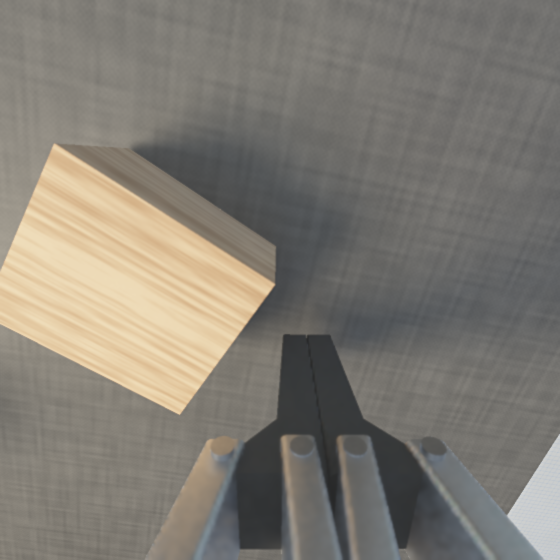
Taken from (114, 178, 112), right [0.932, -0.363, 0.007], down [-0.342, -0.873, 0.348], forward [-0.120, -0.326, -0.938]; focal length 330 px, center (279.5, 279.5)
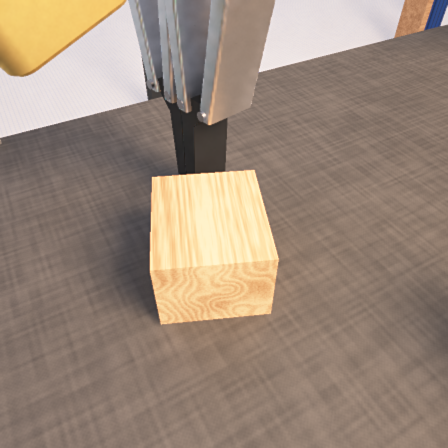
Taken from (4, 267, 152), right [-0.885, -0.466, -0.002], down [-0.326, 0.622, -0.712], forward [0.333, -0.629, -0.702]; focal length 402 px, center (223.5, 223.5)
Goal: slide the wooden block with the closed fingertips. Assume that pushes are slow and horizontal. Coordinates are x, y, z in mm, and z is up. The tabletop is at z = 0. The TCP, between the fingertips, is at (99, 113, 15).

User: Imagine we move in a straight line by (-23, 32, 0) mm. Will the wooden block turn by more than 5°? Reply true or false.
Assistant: false

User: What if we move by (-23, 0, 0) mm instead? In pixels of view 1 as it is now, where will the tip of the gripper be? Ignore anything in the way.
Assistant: (244, 382)

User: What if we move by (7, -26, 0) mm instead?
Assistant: (347, 412)

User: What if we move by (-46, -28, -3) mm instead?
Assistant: (219, 452)

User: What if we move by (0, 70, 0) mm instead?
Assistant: (219, 159)

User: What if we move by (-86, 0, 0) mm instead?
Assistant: (89, 433)

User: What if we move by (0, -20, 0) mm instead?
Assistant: (324, 405)
